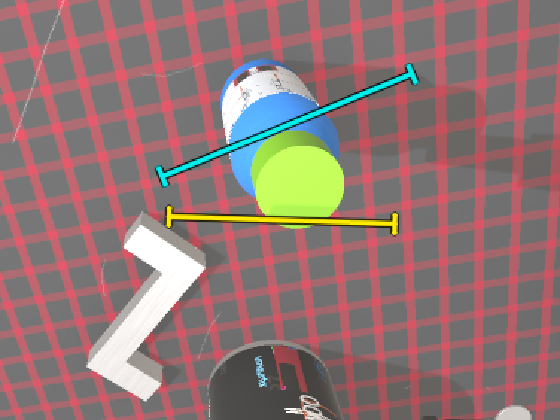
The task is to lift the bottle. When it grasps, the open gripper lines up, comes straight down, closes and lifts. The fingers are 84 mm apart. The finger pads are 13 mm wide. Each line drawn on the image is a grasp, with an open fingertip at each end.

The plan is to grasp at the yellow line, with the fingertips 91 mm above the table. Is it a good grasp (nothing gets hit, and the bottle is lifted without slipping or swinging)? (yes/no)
no
